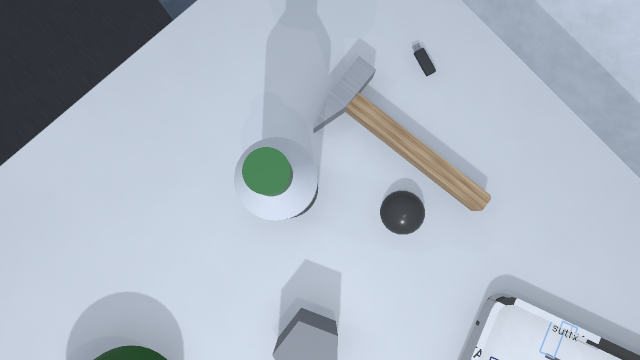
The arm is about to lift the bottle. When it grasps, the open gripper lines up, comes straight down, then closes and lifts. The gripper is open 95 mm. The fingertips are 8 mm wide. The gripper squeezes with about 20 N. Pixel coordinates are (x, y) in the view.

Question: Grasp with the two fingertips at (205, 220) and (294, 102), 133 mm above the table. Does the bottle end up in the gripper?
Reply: No.
